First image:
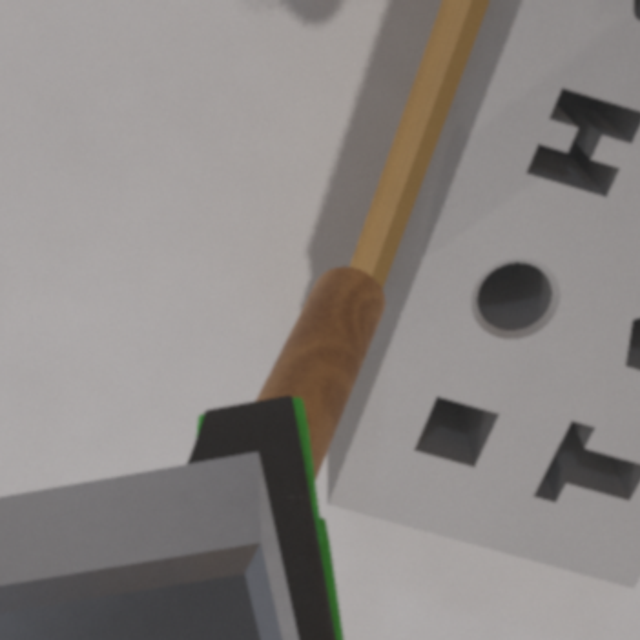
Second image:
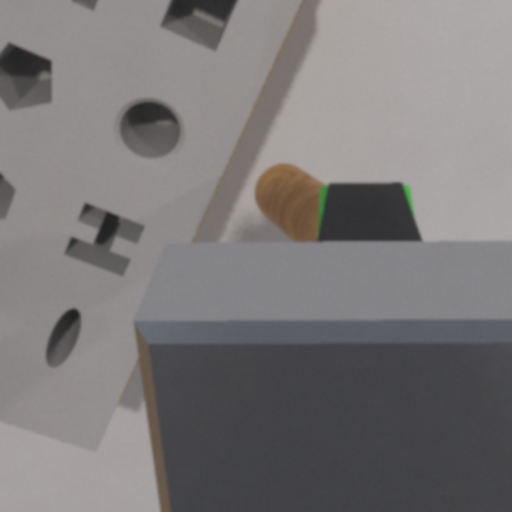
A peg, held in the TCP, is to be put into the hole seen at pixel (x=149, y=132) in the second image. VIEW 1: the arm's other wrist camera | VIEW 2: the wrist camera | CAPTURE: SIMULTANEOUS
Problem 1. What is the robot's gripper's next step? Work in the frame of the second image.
Swing the peg's back end 14° to the left and 12° away from the viewer, pivoting on its leading end. Shift the peg 35 mm to the left and 4 mm toward the viewer. Then slide it straight in.
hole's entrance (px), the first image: (515, 299)
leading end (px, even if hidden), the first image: (349, 296)
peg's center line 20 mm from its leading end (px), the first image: (324, 353)
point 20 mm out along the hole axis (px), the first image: (531, 337)
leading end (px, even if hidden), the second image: (281, 191)
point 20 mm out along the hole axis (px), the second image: (138, 158)
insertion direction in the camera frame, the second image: [-0.07, -0.40, 0.91]
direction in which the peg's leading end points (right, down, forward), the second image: [-0.34, -0.24, 0.91]
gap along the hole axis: 14 mm
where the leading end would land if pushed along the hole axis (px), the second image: (281, 170)
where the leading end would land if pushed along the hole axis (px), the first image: (348, 271)
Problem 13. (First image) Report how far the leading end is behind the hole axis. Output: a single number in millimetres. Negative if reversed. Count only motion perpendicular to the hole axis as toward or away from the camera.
-16
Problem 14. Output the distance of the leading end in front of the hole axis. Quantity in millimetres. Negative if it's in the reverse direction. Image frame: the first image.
16
